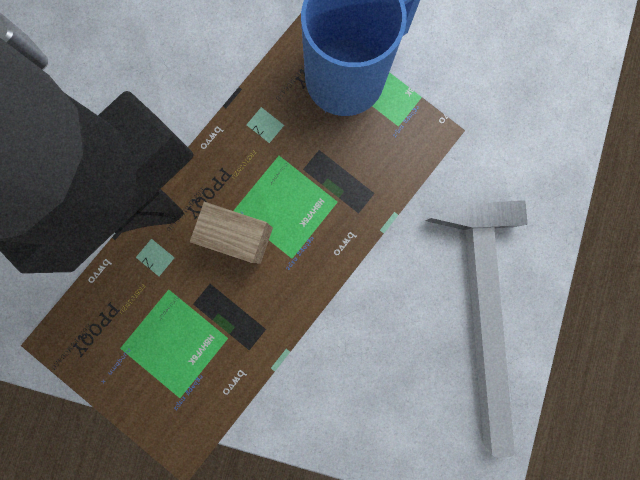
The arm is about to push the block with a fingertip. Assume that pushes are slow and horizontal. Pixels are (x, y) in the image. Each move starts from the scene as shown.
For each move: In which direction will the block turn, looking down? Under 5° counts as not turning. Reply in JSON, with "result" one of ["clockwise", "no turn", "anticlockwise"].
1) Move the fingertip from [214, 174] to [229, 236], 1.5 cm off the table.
{"result": "anticlockwise"}
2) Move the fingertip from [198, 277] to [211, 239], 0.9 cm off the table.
{"result": "clockwise"}
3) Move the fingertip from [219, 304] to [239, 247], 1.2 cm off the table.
{"result": "anticlockwise"}
